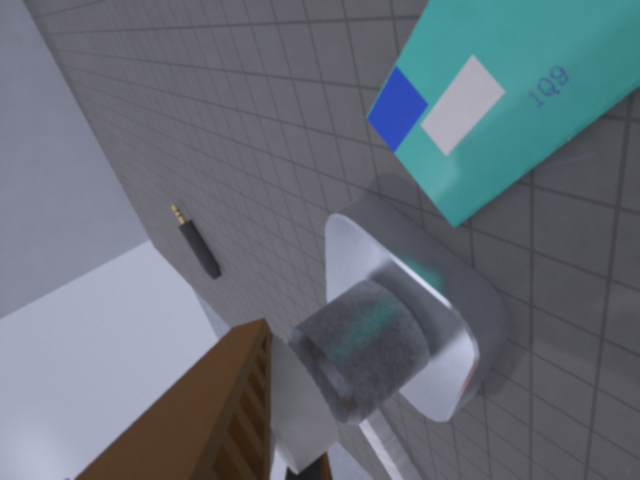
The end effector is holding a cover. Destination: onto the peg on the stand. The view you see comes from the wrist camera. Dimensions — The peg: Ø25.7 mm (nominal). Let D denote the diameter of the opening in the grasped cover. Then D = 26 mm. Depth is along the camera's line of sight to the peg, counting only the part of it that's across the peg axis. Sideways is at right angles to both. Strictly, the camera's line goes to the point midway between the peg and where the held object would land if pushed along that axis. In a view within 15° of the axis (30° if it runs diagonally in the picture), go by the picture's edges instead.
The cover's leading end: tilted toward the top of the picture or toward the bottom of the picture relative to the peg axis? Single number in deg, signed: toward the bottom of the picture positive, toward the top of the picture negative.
2
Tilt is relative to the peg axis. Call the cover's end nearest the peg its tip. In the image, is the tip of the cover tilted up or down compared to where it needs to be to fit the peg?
down
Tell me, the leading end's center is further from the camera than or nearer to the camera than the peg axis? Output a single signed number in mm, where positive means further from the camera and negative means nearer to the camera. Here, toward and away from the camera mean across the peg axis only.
5.3
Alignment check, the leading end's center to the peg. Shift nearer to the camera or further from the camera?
nearer
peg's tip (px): (315, 382)
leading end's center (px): (300, 385)
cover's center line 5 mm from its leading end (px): (282, 397)
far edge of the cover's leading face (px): (291, 392)
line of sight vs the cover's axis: 79 degrees
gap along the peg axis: 2.1 mm
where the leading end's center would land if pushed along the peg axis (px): (307, 379)
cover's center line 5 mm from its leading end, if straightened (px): (283, 398)
